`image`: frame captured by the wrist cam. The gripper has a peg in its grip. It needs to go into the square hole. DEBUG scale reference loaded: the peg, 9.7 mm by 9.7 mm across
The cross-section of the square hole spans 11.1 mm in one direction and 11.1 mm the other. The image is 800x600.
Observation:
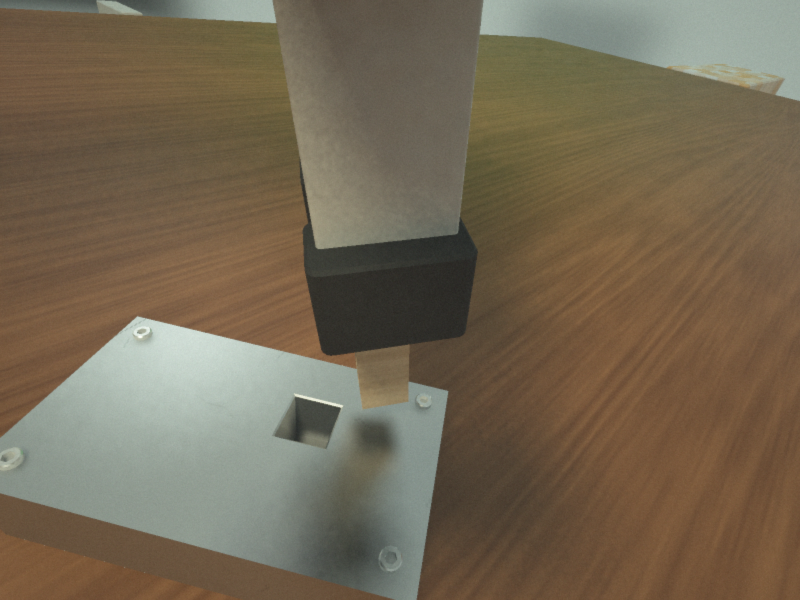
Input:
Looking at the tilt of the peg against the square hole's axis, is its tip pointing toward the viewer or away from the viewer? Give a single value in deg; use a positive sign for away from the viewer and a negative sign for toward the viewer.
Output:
6
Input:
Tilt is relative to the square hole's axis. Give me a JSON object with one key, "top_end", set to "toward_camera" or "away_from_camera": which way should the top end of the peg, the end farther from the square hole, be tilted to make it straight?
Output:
{"top_end": "away_from_camera"}
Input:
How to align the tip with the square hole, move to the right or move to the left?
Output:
left
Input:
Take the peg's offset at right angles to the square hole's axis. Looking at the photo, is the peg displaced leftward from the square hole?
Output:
No
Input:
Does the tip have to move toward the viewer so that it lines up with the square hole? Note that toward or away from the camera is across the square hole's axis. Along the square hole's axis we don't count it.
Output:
yes
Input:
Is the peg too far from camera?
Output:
Yes
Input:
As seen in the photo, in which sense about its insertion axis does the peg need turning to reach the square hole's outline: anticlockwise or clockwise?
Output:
clockwise
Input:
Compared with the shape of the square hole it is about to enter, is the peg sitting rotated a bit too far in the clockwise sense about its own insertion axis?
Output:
No
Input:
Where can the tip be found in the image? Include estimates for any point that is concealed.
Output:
[382, 388]
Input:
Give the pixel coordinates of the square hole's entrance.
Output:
[309, 420]
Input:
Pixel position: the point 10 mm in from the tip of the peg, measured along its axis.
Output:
[380, 359]
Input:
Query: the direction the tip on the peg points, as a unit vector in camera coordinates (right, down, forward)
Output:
[-0.02, 0.71, 0.70]
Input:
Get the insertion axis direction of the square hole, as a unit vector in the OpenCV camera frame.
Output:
[-0.14, 0.77, 0.62]
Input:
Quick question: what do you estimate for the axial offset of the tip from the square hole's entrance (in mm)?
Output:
7.9 mm
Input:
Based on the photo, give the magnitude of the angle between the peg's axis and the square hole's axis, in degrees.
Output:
10 degrees
